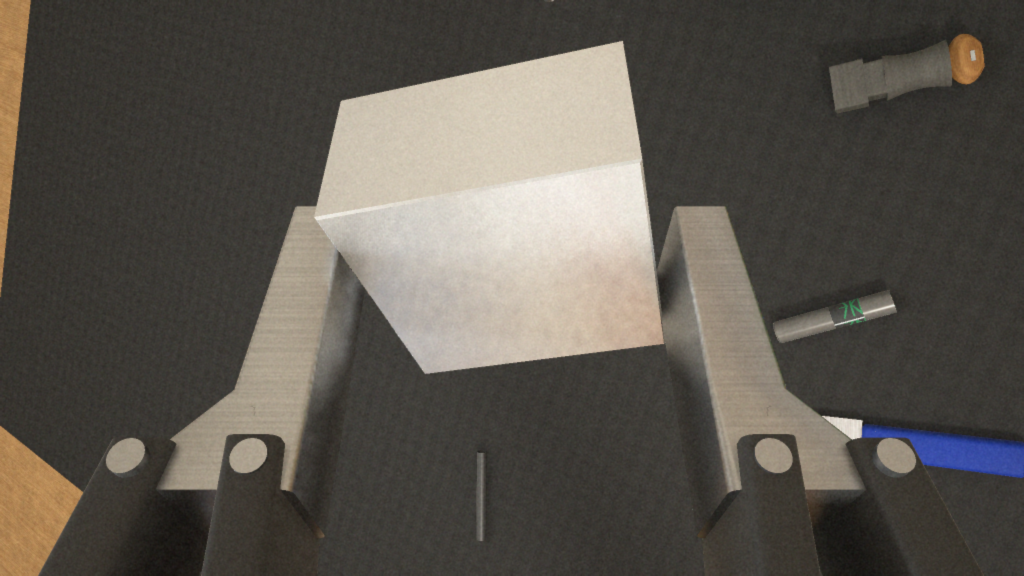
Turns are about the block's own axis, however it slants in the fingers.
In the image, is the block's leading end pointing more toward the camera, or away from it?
away
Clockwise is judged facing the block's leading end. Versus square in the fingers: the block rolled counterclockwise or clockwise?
clockwise
